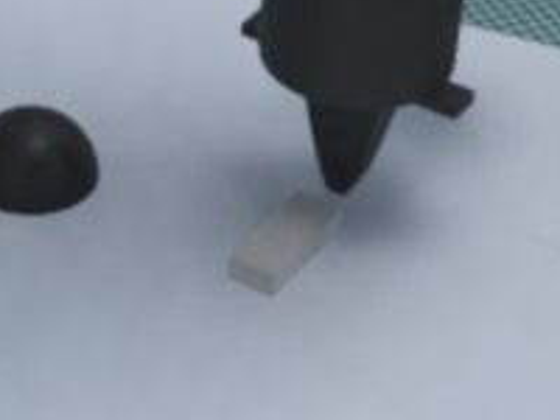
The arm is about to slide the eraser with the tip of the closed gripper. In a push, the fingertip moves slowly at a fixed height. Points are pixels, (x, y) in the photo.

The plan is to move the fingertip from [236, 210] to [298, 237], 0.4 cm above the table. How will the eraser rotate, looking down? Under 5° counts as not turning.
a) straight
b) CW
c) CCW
b
